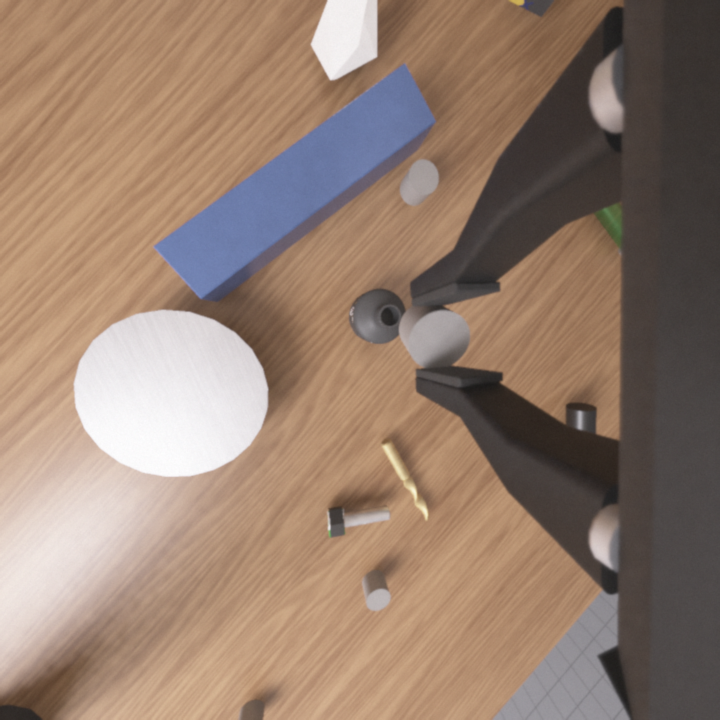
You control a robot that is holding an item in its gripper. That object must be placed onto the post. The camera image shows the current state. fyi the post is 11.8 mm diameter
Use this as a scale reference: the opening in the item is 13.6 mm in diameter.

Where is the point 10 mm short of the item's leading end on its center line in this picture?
(434, 336)

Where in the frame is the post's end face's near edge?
(378, 316)

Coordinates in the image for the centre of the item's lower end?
(425, 327)

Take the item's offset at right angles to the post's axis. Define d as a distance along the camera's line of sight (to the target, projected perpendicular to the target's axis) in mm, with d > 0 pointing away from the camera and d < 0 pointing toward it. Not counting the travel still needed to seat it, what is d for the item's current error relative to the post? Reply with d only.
-2.2

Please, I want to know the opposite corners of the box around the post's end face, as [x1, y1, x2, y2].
[378, 304, 401, 328]

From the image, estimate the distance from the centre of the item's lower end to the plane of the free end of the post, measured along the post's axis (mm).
44.1 mm

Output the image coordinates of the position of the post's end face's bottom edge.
(389, 328)

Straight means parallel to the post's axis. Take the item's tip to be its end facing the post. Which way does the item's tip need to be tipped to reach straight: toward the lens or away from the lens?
Toward the lens, by 9°.

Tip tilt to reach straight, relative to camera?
9° toward the camera.

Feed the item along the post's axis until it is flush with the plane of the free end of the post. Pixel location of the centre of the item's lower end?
(385, 324)

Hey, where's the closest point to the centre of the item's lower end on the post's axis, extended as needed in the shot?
(431, 314)

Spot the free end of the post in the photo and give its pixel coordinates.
(390, 316)

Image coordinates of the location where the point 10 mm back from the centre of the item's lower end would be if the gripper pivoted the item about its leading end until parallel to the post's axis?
(440, 328)

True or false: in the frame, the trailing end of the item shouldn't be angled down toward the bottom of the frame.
True

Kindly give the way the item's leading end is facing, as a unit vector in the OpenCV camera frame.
[-0.04, -0.39, 0.92]
